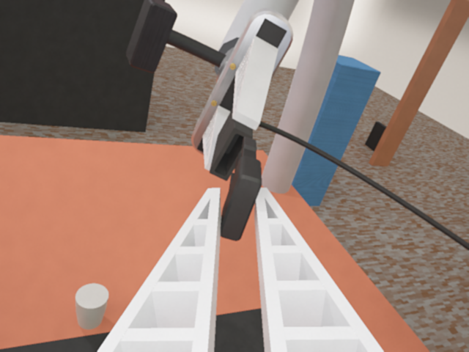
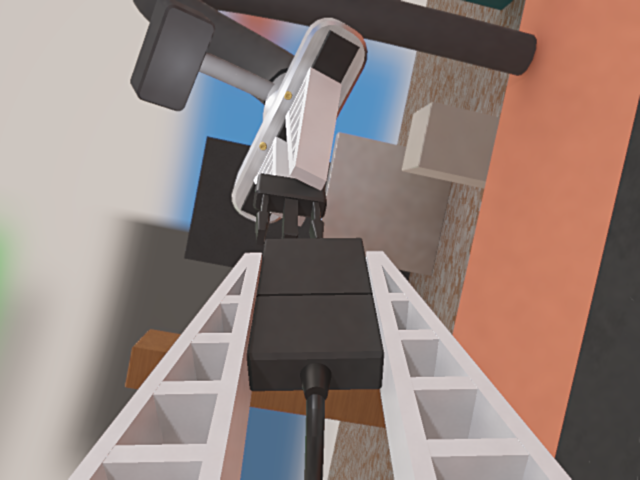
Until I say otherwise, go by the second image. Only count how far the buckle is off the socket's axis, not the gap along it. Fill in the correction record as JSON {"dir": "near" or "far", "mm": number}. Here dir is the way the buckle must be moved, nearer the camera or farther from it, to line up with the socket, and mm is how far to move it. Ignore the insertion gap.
{"dir": "near", "mm": 4.1}
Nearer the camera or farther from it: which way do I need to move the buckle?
Nearer the camera.
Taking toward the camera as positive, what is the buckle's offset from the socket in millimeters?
-4.1 mm
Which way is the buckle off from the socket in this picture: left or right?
left
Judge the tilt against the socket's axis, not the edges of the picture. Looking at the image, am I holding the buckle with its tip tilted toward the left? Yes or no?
No
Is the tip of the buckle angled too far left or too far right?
Too far right
